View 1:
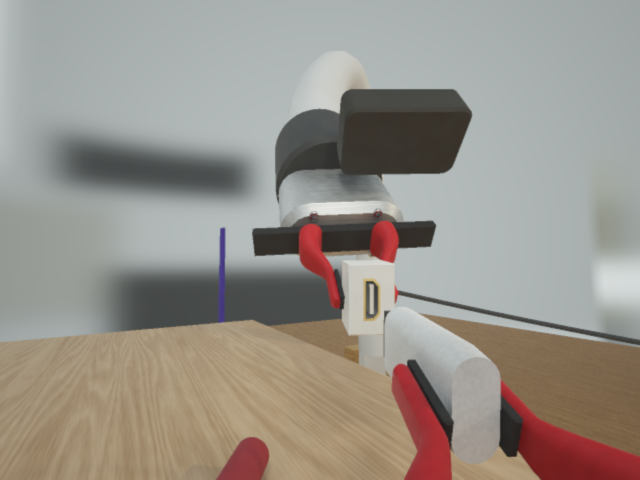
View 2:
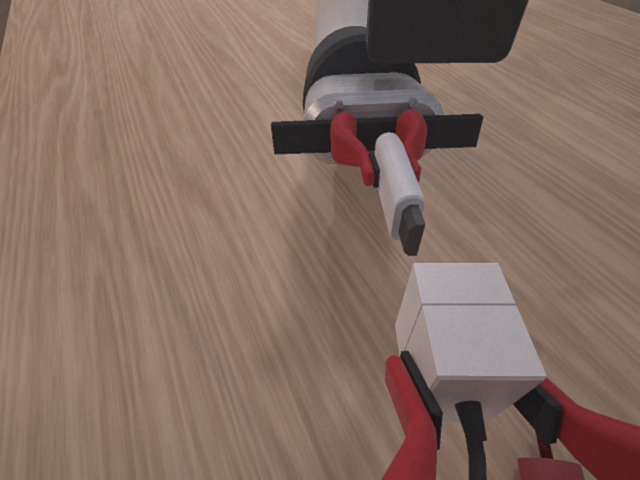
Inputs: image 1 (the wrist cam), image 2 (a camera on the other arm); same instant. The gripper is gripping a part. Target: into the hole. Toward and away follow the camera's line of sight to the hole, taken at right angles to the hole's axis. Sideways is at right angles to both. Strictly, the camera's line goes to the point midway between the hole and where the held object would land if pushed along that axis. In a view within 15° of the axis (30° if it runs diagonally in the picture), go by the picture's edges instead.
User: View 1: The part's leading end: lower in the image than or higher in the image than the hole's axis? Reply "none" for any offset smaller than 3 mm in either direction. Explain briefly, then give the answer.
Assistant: Tip at [390, 332], hole at [371, 299]
Gap along the axis ≈ 23.1 mm
Pushed straight in, it lands at [374, 315]
Its miss has a component of 16.2 px down in the image
Scale that way ≈ 2.64 px/mm
Offset = 16.2 / 2.64 = 6.1 mm
So: lower
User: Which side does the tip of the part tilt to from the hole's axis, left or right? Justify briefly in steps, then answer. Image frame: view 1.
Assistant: Tip at [390, 332]
30 mm back along its center line: [433, 371]
If it were straight, that would be at [425, 370]
The difference has a component of 8.2 px right
At about 4.45 px/mm, that's 8.2 / 4.45 = 1.8 mm
Its tail end leans asin(1.8 / 30) = 3° that way, so its tip points left
So: left
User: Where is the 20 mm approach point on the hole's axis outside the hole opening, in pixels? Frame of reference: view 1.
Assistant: [384, 310]
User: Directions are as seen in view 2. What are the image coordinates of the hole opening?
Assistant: [439, 296]
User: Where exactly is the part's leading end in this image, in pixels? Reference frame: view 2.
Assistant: [413, 241]
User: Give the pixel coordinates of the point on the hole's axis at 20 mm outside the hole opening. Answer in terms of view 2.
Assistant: [423, 235]
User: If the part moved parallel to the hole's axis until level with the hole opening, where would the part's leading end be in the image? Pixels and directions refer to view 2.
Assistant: [429, 310]
